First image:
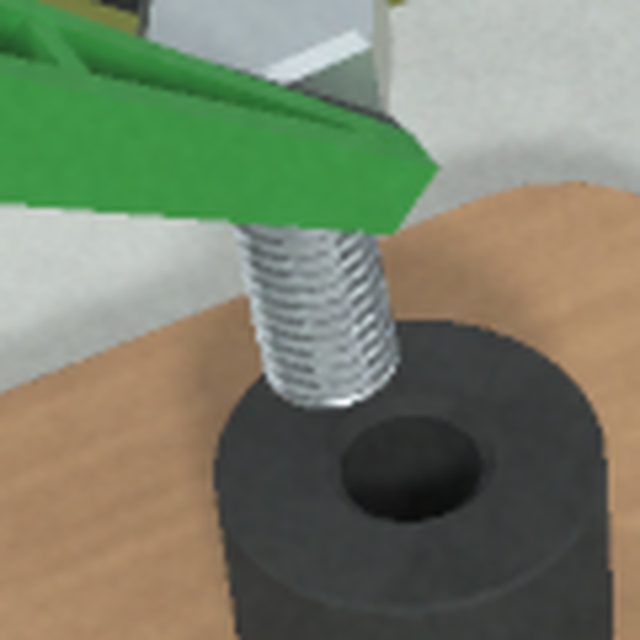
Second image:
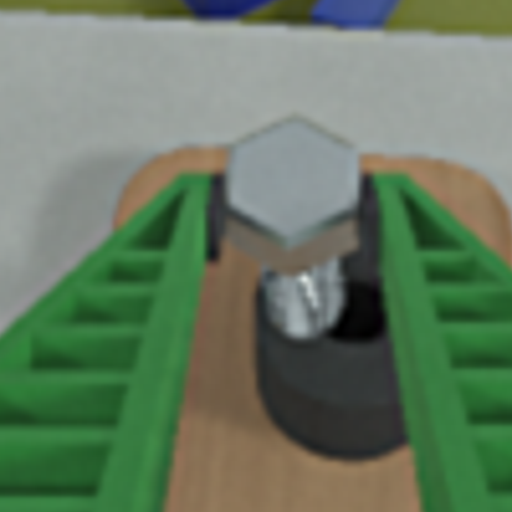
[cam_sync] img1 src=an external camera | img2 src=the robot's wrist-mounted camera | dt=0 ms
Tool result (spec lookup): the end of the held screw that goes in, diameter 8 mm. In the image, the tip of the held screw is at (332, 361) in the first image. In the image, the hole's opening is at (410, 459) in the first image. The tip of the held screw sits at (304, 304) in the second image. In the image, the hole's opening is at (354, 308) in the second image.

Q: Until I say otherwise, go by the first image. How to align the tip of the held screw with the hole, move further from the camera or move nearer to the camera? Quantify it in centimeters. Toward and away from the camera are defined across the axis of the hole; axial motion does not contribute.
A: 0.43 cm nearer
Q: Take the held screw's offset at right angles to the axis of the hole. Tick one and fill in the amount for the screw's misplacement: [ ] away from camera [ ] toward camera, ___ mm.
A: Away from camera, 4.3 mm
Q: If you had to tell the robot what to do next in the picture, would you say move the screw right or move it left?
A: I'd say move it right.
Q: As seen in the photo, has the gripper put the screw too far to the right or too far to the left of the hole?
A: It has put it too far to the left.
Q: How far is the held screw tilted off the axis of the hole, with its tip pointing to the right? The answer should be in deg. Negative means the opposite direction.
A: 3.8
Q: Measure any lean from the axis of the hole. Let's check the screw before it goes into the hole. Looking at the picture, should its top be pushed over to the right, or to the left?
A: Right
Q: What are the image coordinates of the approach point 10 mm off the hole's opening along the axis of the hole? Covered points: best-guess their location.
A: (398, 341)
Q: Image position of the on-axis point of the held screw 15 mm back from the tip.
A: (292, 175)
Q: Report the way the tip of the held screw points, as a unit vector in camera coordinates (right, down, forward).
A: [0.04, 0.60, 0.80]
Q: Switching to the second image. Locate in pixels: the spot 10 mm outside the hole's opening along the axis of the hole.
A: (357, 265)
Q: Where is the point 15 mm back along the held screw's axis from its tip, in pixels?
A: (297, 241)
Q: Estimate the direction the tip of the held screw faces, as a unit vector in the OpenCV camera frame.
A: [0.04, 0.58, 0.81]
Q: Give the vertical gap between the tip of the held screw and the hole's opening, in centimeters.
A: 0.42
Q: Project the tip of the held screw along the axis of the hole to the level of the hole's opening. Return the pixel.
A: (304, 321)
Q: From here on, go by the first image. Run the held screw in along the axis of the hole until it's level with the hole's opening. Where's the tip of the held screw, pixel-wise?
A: (337, 410)
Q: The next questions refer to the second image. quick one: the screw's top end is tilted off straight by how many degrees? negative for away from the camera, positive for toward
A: +2.9°
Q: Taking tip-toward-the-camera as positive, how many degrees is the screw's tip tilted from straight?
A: -2.9 degrees
